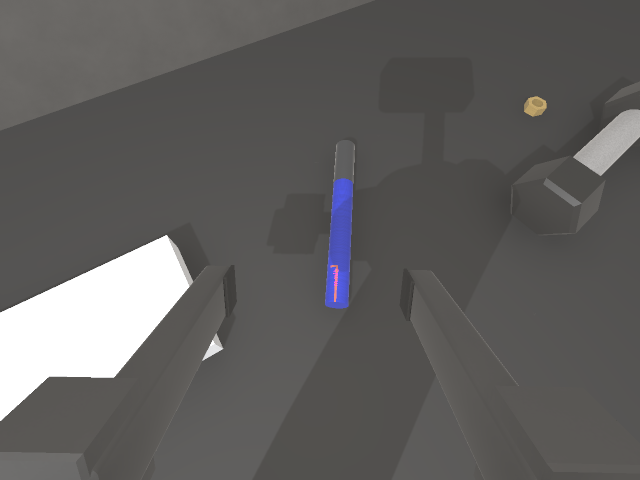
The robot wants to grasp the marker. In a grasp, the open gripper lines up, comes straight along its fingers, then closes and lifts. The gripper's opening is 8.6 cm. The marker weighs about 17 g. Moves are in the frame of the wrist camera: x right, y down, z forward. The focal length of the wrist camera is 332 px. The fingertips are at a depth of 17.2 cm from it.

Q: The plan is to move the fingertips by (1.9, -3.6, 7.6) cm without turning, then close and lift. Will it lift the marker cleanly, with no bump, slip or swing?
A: Yes.

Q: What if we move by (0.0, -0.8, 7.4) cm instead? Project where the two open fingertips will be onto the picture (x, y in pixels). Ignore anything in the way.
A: (261, 259) and (376, 262)

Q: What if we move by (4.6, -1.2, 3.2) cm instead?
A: (323, 257) and (462, 260)

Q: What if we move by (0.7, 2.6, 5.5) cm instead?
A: (267, 310) and (392, 313)

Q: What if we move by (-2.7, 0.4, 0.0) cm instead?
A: (184, 291) and (350, 294)

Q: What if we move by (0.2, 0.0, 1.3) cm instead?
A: (245, 280) and (399, 283)

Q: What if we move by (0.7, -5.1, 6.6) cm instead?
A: (269, 200) and (388, 202)

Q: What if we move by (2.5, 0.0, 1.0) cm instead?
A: (285, 281) and (441, 284)

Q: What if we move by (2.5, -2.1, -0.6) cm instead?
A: (282, 242) and (454, 246)
